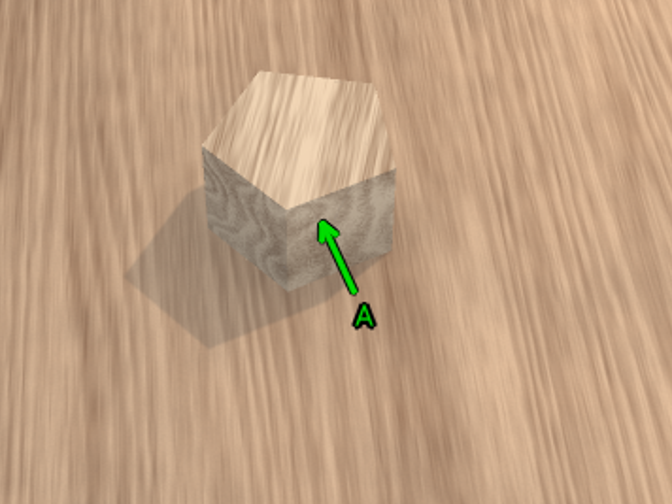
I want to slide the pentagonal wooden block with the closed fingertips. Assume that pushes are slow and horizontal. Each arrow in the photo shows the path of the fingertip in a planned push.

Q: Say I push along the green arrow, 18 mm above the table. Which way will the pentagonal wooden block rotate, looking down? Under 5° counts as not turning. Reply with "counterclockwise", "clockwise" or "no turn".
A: no turn

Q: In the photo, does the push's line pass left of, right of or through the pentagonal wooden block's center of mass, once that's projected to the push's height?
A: Through it

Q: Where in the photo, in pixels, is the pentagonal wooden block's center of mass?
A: (304, 176)

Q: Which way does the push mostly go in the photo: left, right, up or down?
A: up

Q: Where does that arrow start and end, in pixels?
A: From (354, 291) to (322, 223)
